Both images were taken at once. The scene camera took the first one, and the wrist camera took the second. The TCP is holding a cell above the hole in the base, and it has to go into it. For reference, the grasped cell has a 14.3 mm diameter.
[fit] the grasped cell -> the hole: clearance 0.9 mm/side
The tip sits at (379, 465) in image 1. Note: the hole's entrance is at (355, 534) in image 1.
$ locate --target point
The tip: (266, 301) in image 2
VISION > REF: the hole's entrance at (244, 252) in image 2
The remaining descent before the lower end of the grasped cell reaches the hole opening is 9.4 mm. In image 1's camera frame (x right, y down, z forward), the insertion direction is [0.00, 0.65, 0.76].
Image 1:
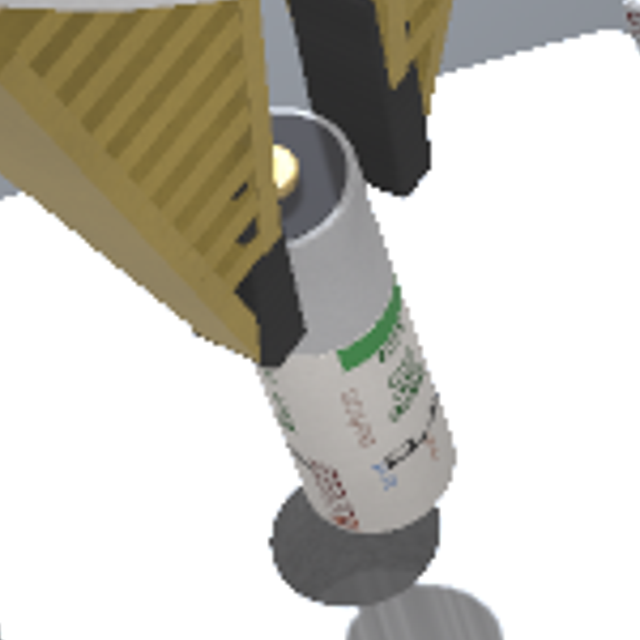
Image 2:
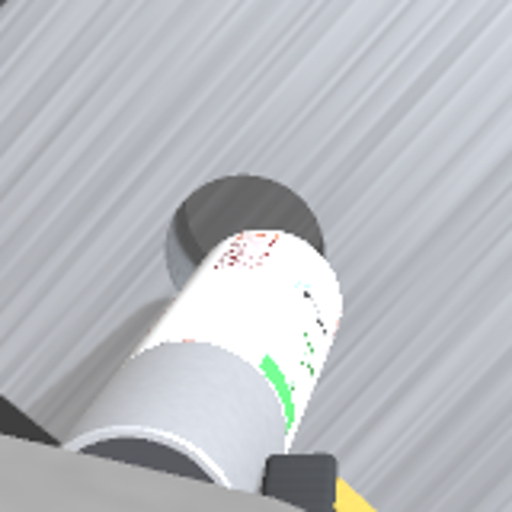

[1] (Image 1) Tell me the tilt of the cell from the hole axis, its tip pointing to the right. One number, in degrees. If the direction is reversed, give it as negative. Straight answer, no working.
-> 4
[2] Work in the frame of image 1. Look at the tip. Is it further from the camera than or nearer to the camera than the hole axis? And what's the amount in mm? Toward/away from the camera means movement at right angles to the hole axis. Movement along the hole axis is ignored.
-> 0 mm
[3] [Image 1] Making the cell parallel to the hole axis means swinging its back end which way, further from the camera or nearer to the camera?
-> further
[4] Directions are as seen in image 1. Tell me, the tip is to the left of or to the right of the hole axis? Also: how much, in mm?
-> 3 mm right
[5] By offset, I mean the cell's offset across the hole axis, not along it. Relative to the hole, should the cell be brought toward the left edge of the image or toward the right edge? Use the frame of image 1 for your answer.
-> It should be brought toward the left edge.
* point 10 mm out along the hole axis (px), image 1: (342, 474)
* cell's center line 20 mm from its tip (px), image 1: (338, 357)
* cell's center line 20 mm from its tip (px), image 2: (225, 373)
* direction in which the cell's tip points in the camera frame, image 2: [0.10, -0.25, 0.96]
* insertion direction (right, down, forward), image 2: [-0.01, -0.25, 0.97]
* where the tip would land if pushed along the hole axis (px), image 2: (272, 273)
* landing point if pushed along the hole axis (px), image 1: (391, 521)
